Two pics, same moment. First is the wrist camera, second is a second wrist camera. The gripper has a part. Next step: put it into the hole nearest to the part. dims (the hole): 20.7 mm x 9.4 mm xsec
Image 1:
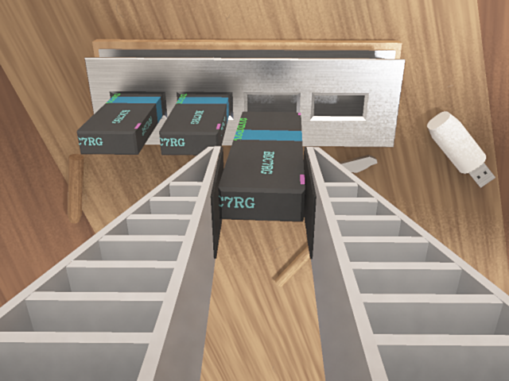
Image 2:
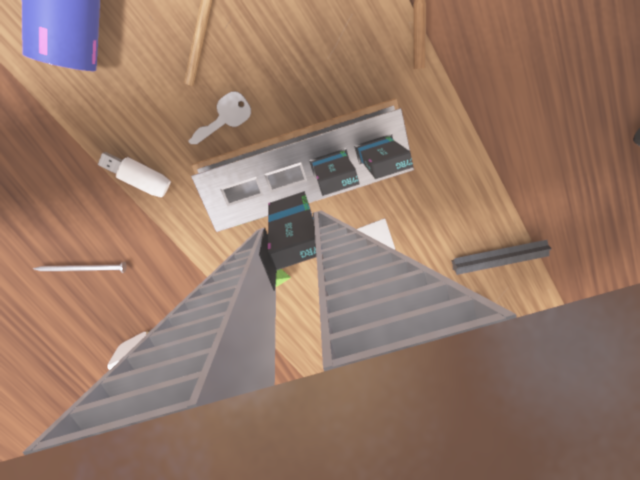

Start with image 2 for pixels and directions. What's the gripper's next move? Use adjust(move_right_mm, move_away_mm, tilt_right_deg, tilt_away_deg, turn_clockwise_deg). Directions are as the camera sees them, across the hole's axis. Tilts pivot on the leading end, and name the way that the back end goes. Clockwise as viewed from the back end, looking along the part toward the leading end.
adjust(-1.7, -4.7, -2, 0, 0)
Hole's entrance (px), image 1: (272, 106)
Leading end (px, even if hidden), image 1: (271, 123)
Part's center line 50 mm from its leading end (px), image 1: (263, 186)
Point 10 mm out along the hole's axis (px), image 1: (271, 114)
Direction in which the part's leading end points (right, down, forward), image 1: [0.06, -0.43, 0.90]
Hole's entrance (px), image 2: (285, 177)
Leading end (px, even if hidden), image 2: (289, 203)
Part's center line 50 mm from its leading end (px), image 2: (294, 243)
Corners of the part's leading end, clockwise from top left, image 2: (270, 203), (303, 192), (307, 204), (274, 215)
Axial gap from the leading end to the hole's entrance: 35.0 mm
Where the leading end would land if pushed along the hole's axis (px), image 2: (288, 185)
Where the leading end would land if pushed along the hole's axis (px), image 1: (271, 94)
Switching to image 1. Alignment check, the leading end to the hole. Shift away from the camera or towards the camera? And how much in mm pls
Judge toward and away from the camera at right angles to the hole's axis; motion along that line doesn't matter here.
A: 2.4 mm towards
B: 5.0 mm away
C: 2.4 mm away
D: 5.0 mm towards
B
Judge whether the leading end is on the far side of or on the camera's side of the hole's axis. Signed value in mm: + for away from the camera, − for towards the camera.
-5.0
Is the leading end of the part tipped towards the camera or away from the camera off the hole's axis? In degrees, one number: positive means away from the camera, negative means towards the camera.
1
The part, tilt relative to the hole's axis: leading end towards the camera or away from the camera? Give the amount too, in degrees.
Away, 1°
